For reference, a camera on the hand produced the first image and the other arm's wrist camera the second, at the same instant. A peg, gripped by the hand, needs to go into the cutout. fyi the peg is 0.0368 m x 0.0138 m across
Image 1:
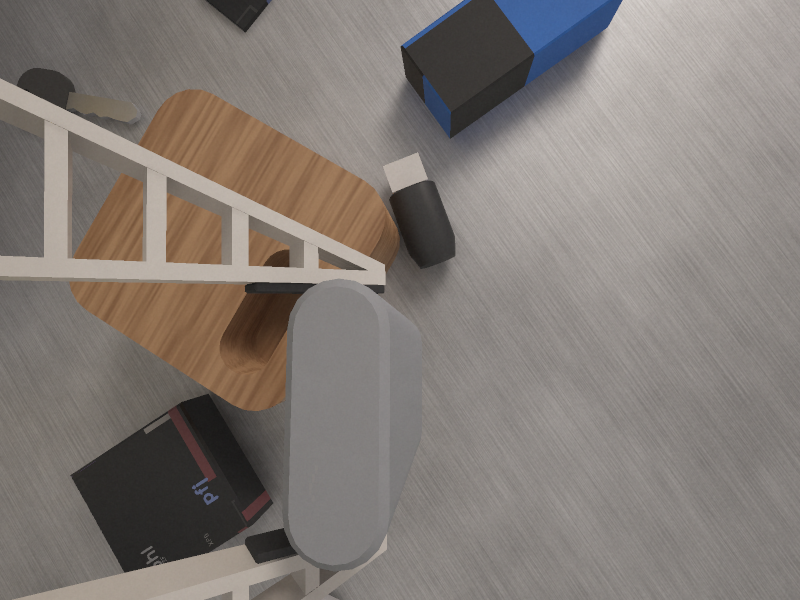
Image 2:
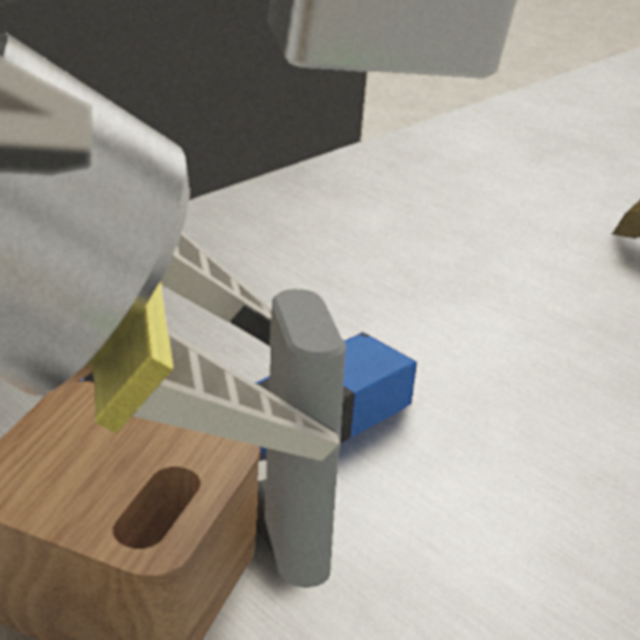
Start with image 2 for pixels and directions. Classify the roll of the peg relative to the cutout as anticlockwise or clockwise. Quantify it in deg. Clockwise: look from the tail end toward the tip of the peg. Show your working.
Across its tip, its midline runs from (275, 546) to (316, 544)
Matched to the cutout, that would run from (276, 539) to (316, 551)
So it's rolled about 31° anticlockwise
Answer: Anticlockwise, 31°
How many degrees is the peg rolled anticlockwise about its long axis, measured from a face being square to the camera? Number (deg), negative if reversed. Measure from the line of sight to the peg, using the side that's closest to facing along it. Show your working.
Across its tip, its midline runs from (275, 546) to (316, 544)
Square to the camera, that would run from (275, 543) to (317, 547)
So it's rolled about 12° anticlockwise
Answer: 12
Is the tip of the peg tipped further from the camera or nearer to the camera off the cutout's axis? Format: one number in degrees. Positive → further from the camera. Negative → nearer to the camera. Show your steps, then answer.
Tip at (296, 545)
50 mm back along its center line: (303, 389)
If it were straight, that would be at (308, 396)
The difference has a component of 7.7 px further from the camera
At about 2.28 px/mm, that's 7.7 / 2.28 = 3.4 mm
Its tail end leans asin(3.4 / 50) = 4° that way, so its tip points nearer to the camera
Answer: -4
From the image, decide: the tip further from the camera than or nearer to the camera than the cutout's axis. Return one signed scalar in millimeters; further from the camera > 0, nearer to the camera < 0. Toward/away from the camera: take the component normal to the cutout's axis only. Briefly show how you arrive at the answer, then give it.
Image 2: tip at (296, 545), cutout at (157, 505)
Image 1: tip at (396, 385), cutout at (266, 312)
Let g be the gap along the axis, d the offset away from image 2's camera, and s the offset to the right in image 2
s ≈ 39.3 mm
In image 2 it looks -10.5 mm out along the axis: 0.75 g + 0.66 d - 0.05 s = -10.5
In image 1 it looks 18.3 mm across the axis (down is positive): -0.99 d + 0.1 s = 18.3
Solving: g = 1.4 mm, d = -14.5 mm
Answer: -14.5
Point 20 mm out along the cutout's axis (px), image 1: (235, 310)
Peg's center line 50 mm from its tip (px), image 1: (363, 404)
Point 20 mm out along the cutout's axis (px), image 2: (157, 451)
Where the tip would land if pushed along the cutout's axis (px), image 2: (296, 548)
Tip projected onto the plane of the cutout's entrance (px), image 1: (397, 384)
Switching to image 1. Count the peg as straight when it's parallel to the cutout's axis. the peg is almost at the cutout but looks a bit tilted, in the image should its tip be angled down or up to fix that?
its tip should be angled up.
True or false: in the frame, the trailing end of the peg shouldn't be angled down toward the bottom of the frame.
False
